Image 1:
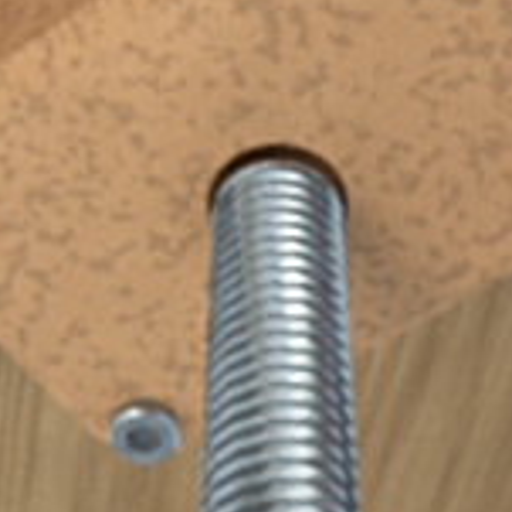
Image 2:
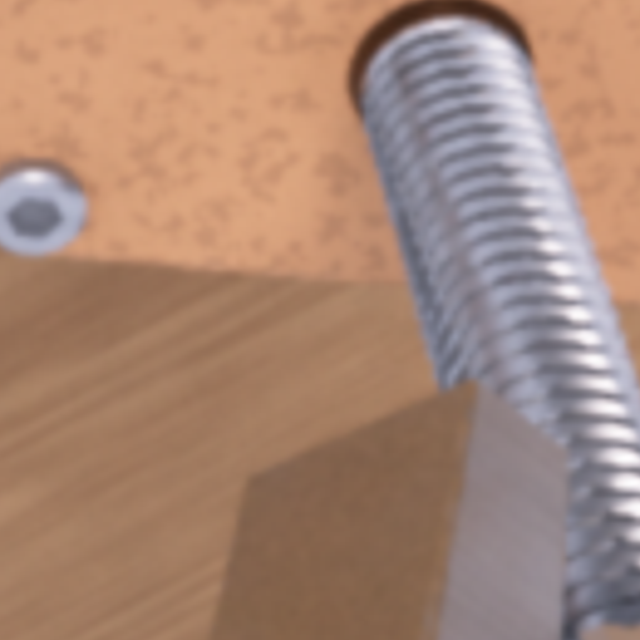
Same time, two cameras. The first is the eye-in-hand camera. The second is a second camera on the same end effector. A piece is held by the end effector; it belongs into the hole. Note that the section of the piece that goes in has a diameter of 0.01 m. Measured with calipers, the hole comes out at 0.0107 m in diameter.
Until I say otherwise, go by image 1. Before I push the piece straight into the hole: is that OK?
Yes. It's lined up and straight, so slide it straight in.
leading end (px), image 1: [277, 214]
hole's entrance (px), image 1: [277, 204]
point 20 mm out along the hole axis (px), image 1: [279, 373]
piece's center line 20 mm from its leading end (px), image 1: [278, 384]
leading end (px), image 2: [444, 86]
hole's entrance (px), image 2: [440, 73]
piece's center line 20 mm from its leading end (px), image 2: [515, 313]
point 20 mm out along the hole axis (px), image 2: [511, 299]
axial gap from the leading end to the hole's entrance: 1.2 mm
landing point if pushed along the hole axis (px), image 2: [440, 73]
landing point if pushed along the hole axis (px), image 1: [277, 204]
